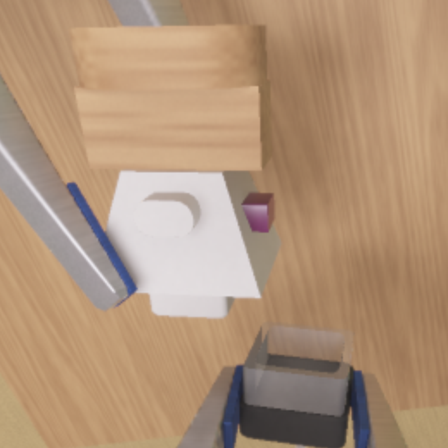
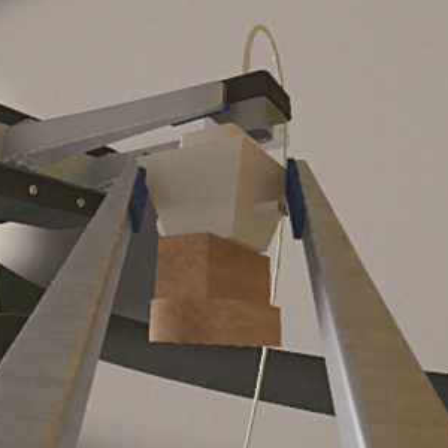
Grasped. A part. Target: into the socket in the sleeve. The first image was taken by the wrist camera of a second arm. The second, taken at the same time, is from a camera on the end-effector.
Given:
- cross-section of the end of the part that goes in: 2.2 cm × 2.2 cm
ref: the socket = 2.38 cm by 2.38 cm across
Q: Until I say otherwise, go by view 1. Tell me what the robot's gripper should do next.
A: Tilt the part's rear end 3° right, pivoting on its leading end. Roll it 3° clockwise, as seen from its rear end. Shift the part 30.2 mm right and 9.9 mm closer to the camera. Then push it straight in.
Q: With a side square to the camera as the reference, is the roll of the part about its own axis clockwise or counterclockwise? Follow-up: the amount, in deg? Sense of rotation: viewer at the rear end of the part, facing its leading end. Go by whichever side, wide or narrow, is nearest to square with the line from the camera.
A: clockwise, 17°
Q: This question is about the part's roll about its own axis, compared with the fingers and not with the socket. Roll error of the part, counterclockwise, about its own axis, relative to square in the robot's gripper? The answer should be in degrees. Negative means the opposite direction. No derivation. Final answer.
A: 30
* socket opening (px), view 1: [301, 347]
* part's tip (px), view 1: [198, 300]
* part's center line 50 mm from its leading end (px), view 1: [179, 115]
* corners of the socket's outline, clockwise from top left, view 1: [270, 325], [345, 333], [338, 374], [253, 363]
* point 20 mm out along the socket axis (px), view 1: [305, 284]
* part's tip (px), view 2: [220, 139]
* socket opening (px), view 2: [247, 142]
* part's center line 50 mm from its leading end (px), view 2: [218, 281]
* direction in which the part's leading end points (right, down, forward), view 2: [0.04, -0.92, 0.38]
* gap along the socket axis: 10.4 mm
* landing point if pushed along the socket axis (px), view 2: [220, 113]
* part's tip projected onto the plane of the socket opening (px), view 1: [200, 331]
